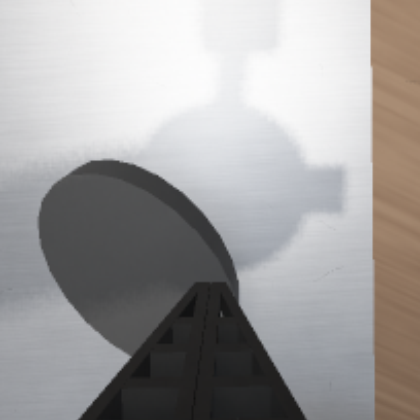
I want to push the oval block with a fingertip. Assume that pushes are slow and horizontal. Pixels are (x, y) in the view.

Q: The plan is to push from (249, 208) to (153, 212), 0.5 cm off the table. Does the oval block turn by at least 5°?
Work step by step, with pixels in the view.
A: In the view, it goes mostly left.
The center of mass is at (147, 264). Projected to the push's height, it's at (150, 256).
The push's line passes above the center of mass.
Pushing left, above the center of mass, turns it counterclockwise.
Answer: Yes
